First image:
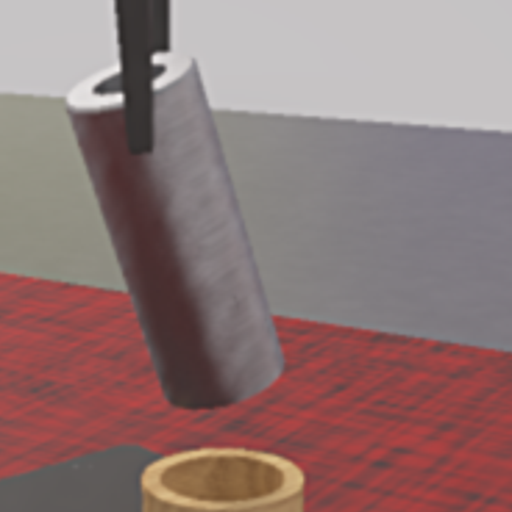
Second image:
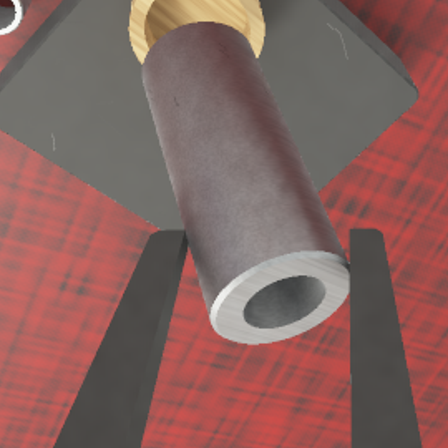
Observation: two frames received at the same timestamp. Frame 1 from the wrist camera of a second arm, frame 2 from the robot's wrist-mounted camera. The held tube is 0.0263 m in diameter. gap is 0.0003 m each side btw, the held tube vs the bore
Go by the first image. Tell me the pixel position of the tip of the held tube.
(223, 376)
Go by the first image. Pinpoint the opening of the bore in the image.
(222, 477)
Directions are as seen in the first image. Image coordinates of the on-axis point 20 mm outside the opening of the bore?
(222, 389)
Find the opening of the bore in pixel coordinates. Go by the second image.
(198, 31)
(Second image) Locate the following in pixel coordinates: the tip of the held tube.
(199, 68)
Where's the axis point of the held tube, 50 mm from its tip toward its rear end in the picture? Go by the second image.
(258, 231)
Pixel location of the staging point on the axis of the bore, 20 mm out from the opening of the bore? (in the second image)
(199, 63)
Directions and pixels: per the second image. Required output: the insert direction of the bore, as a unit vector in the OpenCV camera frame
[-0.18, -0.51, 0.84]
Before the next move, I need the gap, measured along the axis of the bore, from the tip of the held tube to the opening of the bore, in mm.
23.0 mm
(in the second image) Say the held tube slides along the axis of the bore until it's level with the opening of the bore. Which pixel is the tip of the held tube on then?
(197, 30)
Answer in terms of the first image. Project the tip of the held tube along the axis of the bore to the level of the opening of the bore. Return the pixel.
(223, 477)
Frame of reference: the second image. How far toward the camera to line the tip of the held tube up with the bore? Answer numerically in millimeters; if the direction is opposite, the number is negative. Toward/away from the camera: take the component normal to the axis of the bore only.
-0.2
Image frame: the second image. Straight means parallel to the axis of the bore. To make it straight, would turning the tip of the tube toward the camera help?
No
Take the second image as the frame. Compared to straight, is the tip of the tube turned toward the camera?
Yes
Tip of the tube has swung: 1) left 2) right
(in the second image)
1
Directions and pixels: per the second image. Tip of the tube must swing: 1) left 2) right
2
